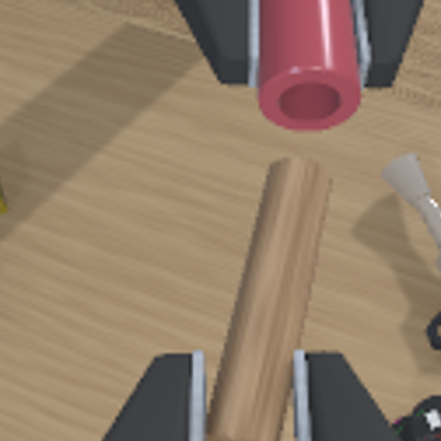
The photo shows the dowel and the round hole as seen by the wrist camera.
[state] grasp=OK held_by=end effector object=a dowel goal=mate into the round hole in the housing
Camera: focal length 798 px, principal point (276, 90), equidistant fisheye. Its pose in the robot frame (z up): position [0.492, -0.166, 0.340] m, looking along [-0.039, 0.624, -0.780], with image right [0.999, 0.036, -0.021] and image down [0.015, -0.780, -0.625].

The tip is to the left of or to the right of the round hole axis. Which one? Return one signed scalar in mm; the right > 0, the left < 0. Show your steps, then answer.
Tip at (300, 174), round hole at (309, 102)
Gap along the axis ≈ 11.9 mm
Pushed straight in, it lands at (297, 111)
Its miss has a component of 13.3 px to the left
Scale that way ≈ 6.38 px/mm
Offset = 13.3 / 6.38 = 2.1 mm
So: -2.1
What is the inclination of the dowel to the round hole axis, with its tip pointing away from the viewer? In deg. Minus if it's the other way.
2
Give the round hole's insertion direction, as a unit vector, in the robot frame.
[-0.06, 1.00, -0.01]
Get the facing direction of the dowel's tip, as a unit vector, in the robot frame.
[0.16, 0.99, -0.03]
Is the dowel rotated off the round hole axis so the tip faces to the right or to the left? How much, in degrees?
12° right
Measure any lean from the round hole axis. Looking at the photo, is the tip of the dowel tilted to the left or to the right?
To the right.
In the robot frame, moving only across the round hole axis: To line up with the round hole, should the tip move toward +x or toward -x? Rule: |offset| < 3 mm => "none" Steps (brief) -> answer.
Move to the right ≈ 2.1 mm, along [1.00, 0.06, 0.04]
Move away from the viewer ≈ -2.0 mm, along [0.04, 0.00, -1.00]
x: 2.1 × 1.0 + -2.0 × 0.04 = 2.0 mm
So: none
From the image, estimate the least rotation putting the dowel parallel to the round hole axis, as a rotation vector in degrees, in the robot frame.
[1, 0, 12]
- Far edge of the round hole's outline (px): (310, 121)
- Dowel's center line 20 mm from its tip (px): (273, 293)
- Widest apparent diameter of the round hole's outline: 63 px
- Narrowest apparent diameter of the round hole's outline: 39 px
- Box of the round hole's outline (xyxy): [278, 82, 341, 121]
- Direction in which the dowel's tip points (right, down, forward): [0.19, -0.75, 0.63]
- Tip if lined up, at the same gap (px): (313, 166)
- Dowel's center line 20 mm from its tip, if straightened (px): (305, 297)
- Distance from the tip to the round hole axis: 2.9 mm
